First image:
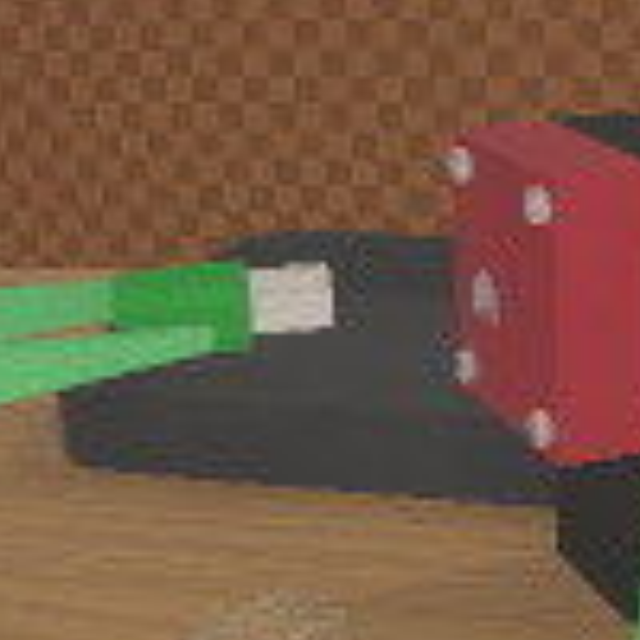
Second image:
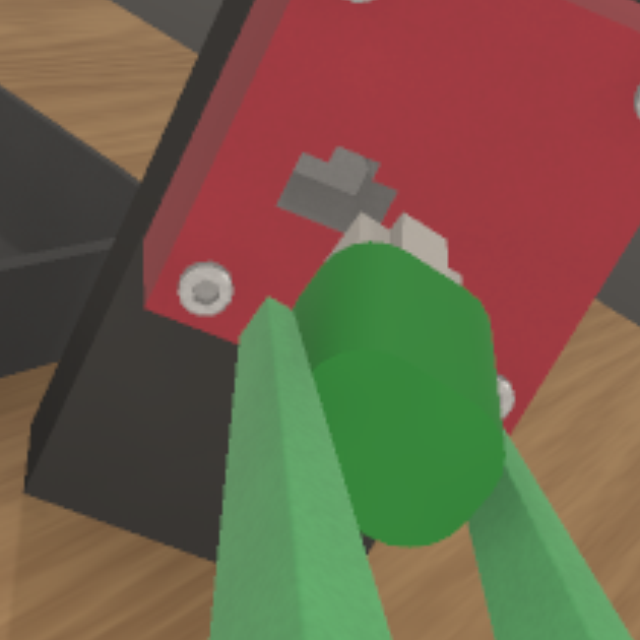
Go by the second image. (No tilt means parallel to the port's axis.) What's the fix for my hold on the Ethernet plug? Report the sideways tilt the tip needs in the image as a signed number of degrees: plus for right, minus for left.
-6.8°
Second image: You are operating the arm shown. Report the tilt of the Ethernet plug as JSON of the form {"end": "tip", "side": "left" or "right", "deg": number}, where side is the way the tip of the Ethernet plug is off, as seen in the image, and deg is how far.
{"end": "tip", "side": "right", "deg": 6.8}
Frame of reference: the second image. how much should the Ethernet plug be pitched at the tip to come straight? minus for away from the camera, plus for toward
+5.9°
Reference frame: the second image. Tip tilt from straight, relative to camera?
5.9° away from the camera.
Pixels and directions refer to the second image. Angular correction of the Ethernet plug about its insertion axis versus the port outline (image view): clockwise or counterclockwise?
counterclockwise
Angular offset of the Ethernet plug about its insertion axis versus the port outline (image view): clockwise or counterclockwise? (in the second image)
clockwise
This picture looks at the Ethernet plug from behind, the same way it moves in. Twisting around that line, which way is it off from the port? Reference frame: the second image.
Clockwise.
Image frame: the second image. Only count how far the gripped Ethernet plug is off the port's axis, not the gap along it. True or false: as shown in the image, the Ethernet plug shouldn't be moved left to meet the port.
False
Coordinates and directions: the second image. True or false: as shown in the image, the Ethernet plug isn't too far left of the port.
True
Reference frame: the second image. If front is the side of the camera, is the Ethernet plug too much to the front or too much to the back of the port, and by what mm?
Too much to the front, 4 mm.
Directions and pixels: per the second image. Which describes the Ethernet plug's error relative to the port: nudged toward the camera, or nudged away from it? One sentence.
It's nudged toward the camera.
